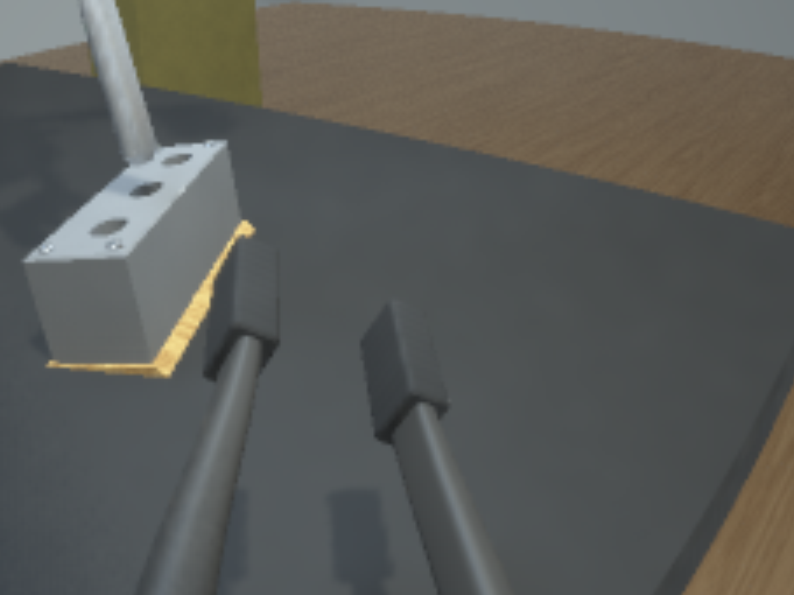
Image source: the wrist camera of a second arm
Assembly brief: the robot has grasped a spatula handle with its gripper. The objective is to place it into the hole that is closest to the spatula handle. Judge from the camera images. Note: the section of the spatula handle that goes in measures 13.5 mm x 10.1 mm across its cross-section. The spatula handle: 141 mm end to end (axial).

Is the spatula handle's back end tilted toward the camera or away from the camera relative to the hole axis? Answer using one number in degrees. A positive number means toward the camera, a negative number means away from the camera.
-2
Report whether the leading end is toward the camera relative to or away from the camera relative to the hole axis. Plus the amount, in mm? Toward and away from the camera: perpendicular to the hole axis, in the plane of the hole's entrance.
Unclear from this view: probably between 20.0 mm toward and 3.0 mm toward. A closer look or another angle would help.
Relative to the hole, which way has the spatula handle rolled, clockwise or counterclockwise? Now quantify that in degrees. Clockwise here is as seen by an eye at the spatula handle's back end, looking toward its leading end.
Unclear from this view: somewhere between 28° clockwise and 13° counterclockwise. A closer look or another angle would help.
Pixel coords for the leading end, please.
(143, 162)
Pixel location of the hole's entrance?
(146, 189)
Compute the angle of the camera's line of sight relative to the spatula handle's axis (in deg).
77
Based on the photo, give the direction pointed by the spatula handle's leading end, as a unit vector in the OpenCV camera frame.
[0.24, 0.92, 0.32]
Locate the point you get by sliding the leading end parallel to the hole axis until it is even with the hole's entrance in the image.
(149, 193)
